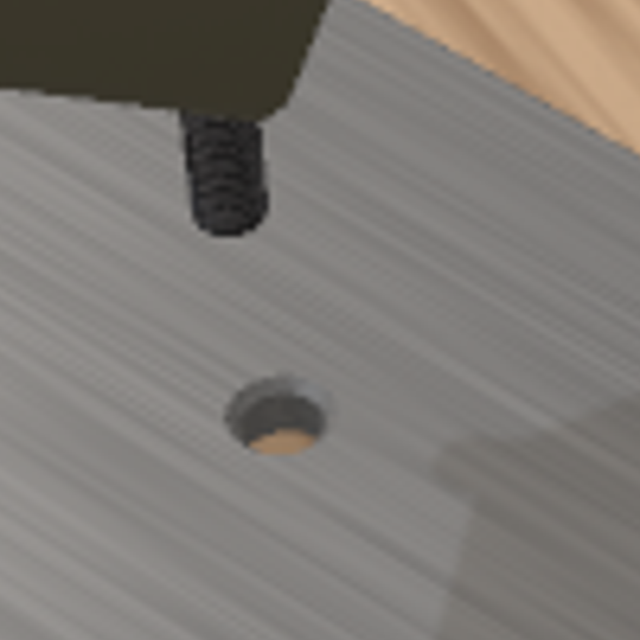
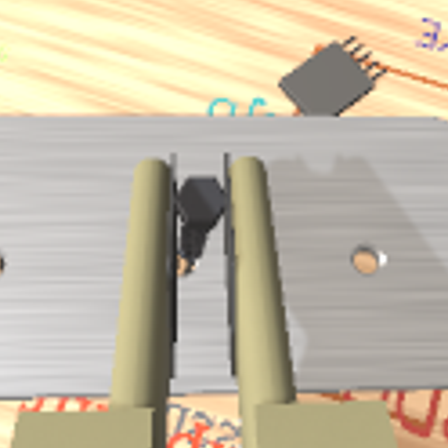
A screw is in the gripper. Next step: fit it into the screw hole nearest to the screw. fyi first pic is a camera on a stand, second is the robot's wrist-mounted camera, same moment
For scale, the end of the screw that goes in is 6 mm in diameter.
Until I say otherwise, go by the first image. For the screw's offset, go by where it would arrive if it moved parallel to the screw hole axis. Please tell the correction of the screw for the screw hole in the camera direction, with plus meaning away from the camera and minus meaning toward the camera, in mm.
+4.6 mm
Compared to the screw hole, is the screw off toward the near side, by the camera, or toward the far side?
Toward the near side, 4.6 mm.
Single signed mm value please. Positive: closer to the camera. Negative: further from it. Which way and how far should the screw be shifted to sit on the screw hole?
-4.6
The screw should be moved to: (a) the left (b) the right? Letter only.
b
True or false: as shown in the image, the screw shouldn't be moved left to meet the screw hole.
True
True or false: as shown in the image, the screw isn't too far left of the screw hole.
False
